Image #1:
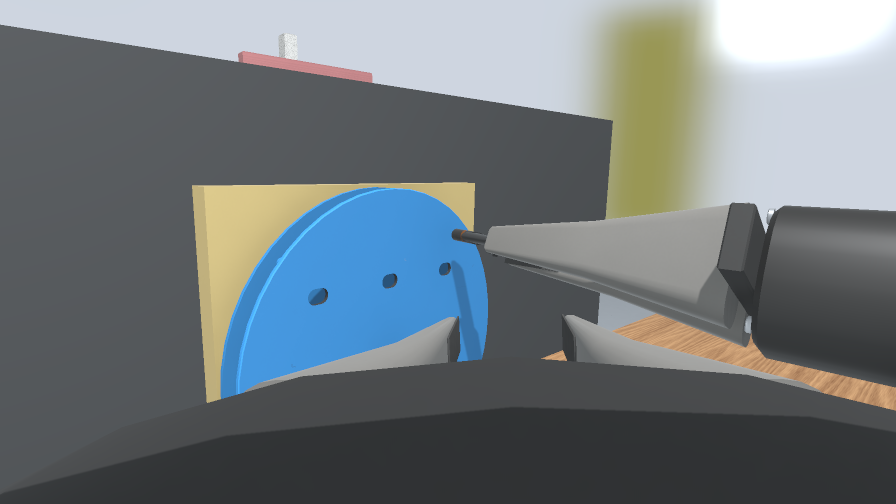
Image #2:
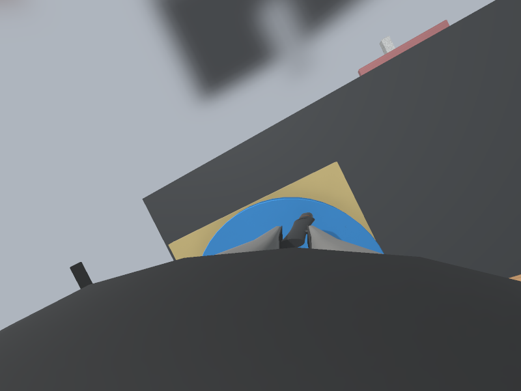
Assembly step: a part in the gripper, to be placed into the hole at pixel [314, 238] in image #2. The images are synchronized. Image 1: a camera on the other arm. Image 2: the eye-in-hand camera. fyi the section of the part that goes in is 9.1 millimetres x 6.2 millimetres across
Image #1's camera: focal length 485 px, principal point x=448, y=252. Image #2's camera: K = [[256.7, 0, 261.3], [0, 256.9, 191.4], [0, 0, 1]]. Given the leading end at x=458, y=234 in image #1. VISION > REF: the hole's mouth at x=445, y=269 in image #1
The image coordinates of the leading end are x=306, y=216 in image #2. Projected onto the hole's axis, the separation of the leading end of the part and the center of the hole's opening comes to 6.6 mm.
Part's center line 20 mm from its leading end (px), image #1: x=482, y=239
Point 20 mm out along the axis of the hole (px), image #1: x=474, y=274
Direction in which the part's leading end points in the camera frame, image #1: [-0.59, -0.14, 0.80]
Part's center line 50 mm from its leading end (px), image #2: x=293, y=239
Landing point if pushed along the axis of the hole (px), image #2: x=306, y=215
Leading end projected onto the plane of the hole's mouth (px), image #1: x=448, y=233

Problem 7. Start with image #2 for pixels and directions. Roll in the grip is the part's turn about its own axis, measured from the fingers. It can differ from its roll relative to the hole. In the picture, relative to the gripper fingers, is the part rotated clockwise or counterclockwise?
It's rotated counterclockwise.

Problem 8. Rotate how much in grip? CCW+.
-13°

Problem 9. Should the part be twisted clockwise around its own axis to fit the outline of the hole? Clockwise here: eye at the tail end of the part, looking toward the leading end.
No

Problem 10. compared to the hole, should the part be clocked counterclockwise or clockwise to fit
counterclockwise

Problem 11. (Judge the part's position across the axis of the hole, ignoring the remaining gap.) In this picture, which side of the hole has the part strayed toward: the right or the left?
It has strayed toward the left.

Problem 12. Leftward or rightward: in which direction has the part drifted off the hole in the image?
Leftward

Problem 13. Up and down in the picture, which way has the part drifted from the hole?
Up

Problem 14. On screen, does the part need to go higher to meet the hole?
No

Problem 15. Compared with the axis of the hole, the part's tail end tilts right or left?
Left

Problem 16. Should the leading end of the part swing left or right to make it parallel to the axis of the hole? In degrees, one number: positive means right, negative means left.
-13

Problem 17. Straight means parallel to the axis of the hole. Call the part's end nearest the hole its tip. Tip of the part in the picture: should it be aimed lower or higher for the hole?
lower

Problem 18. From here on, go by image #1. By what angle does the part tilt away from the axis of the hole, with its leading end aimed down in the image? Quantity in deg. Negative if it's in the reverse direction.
-3
